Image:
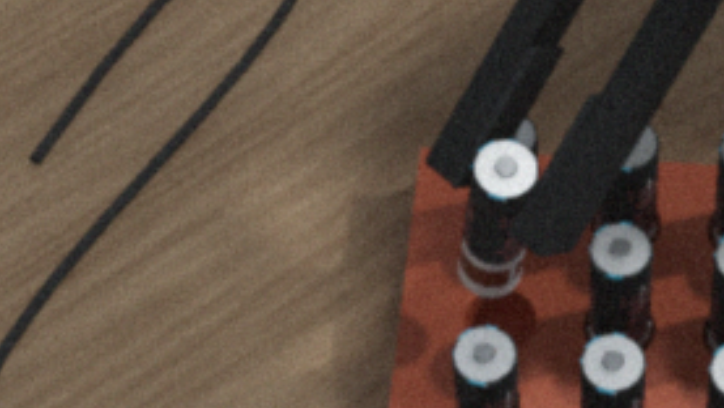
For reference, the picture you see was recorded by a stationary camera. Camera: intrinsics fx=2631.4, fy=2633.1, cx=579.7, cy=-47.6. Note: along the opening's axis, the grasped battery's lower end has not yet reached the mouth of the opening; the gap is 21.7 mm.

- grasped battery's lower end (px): [489, 269]
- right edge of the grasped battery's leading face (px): [521, 268]
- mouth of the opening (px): [500, 320]
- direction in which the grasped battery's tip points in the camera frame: [-0.10, 0.53, 0.84]
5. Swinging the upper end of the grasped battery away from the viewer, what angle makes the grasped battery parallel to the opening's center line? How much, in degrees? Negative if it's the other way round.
4.4
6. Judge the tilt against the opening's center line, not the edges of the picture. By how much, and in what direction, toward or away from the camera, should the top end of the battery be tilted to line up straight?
4.4° away from the camera
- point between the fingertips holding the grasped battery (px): [496, 209]
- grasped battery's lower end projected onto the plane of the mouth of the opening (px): [492, 314]
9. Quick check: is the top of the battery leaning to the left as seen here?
No.
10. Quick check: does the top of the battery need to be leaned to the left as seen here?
Yes.
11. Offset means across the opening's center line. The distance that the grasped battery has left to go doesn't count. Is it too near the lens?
No
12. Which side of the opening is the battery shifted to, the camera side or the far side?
The far side, 1.6 mm.
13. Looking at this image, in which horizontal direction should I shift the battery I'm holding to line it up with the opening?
To the right.
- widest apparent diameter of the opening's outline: 73 px
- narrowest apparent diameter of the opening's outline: 65 px
